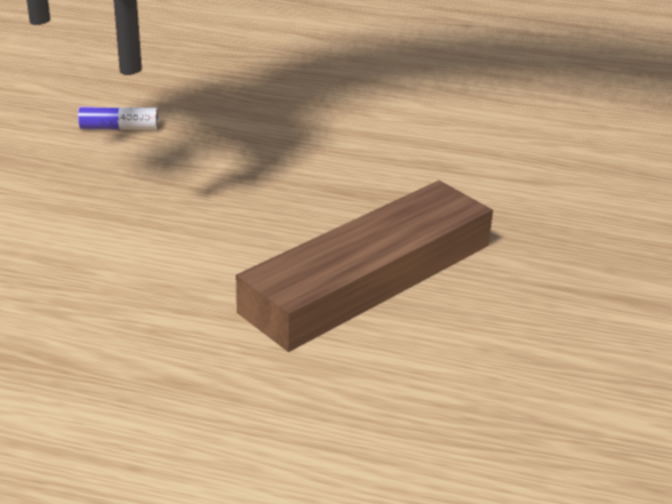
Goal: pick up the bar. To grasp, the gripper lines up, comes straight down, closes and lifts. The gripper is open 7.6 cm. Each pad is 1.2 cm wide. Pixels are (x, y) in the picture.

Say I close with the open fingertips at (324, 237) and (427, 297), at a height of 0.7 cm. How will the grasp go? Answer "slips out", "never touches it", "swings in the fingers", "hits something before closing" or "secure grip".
secure grip
